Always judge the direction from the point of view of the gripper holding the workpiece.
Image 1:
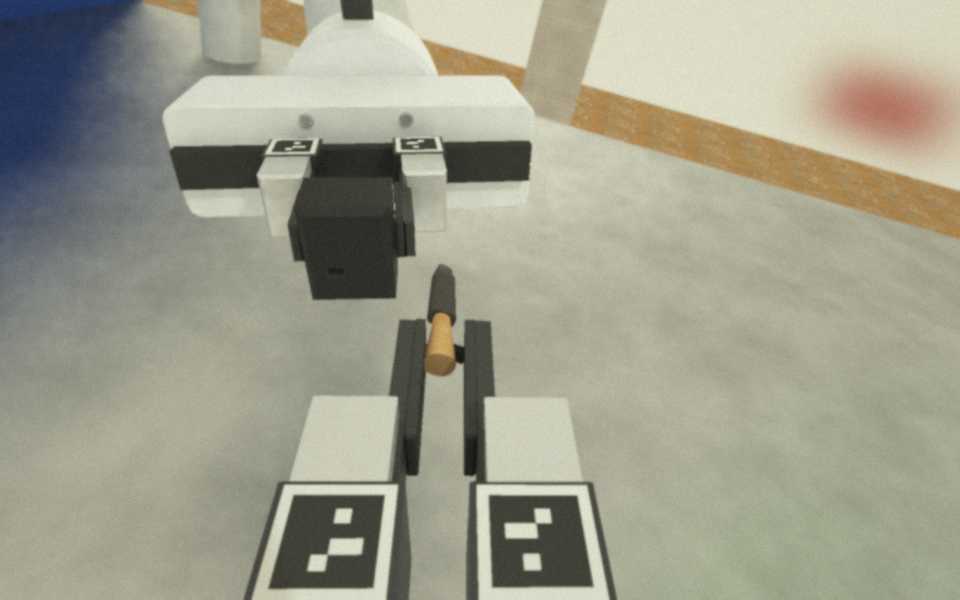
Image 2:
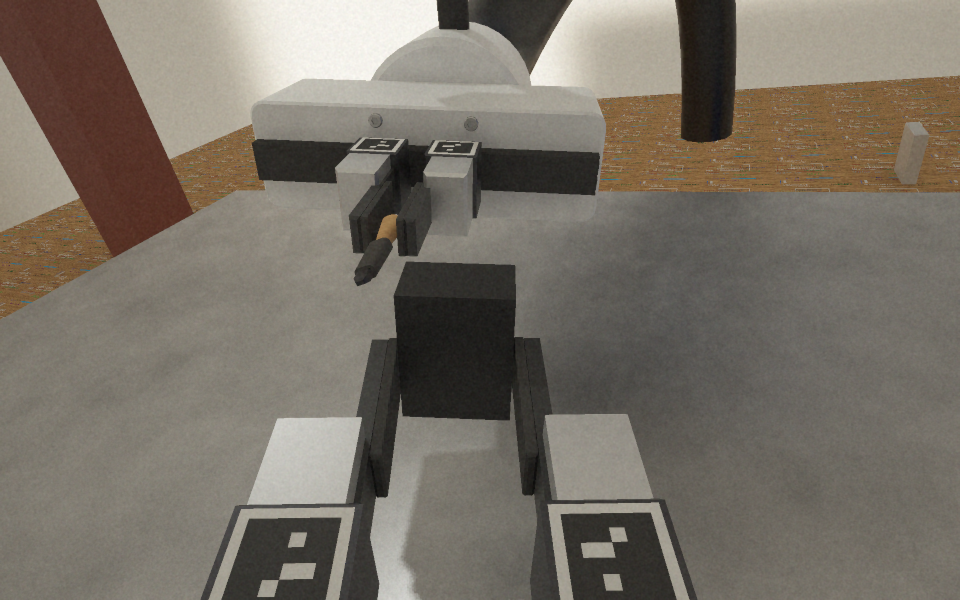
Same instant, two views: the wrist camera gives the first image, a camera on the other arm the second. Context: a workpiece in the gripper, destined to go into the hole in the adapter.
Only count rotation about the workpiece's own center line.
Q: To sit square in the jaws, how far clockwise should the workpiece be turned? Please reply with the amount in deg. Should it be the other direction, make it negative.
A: -23
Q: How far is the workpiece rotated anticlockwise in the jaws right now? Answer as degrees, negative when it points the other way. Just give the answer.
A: -23
